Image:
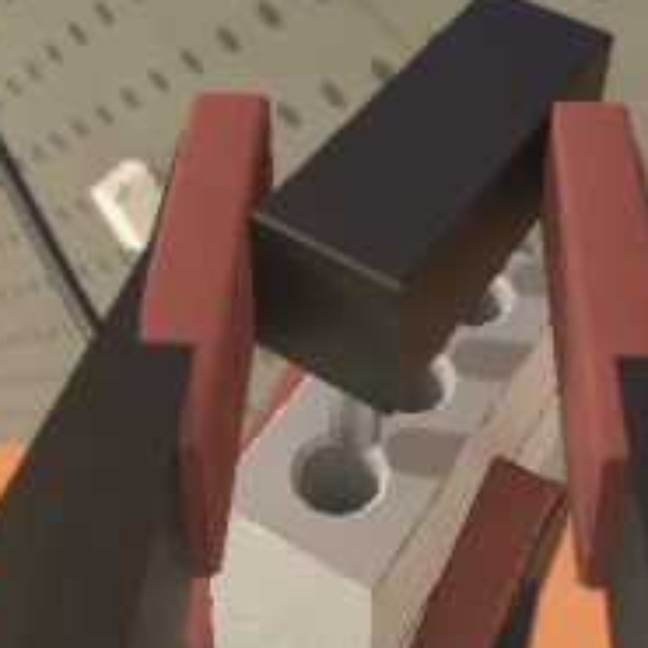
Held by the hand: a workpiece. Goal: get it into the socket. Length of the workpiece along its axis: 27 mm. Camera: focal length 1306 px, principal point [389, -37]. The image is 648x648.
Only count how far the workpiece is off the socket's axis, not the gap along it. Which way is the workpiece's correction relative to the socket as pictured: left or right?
Left

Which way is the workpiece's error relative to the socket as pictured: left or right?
Right

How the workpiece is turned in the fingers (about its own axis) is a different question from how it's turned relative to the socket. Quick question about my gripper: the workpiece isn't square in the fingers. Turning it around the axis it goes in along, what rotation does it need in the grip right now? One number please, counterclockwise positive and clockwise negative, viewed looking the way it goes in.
30.0°

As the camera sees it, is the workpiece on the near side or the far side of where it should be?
the far side

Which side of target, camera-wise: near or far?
Far.

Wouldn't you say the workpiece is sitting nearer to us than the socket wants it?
No

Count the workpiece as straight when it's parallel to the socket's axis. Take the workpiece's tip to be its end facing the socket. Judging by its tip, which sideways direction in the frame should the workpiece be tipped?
Right
